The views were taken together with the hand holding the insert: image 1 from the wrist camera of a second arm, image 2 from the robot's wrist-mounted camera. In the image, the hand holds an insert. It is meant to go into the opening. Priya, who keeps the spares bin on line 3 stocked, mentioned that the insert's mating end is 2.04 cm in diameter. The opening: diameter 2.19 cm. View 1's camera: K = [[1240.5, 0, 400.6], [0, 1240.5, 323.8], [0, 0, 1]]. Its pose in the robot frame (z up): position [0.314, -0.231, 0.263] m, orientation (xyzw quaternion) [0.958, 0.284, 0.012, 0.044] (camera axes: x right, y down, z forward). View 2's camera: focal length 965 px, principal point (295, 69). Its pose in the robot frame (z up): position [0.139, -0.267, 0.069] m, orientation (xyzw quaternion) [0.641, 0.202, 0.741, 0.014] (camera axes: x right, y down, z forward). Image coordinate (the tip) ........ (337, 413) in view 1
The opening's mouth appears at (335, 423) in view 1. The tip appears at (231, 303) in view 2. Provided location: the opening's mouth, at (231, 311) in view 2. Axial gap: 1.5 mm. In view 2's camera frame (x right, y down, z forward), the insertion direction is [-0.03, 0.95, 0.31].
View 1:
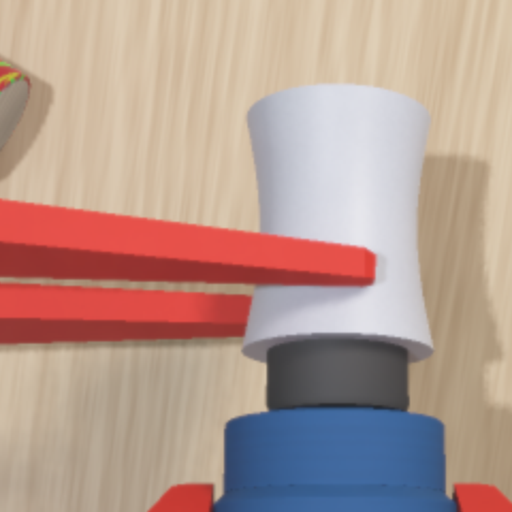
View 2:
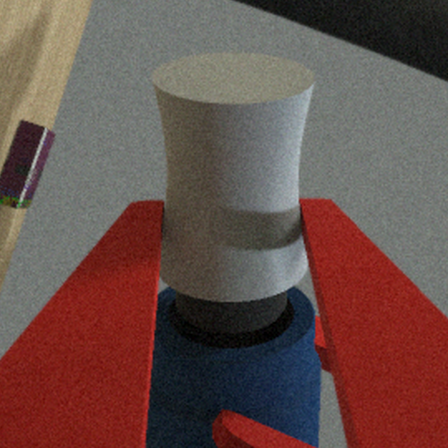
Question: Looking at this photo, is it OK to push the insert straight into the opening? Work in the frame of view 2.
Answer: Yes. It's lined up and straight, so push it straight in.
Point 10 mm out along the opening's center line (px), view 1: (335, 354)
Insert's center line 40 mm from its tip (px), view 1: (338, 147)
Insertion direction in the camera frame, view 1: [0.01, 0.98, -0.22]
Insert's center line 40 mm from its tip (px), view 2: (233, 99)
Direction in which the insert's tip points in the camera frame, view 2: [-0.03, 0.95, 0.31]
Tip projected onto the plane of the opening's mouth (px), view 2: (231, 310)
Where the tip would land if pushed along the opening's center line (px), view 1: (337, 423)
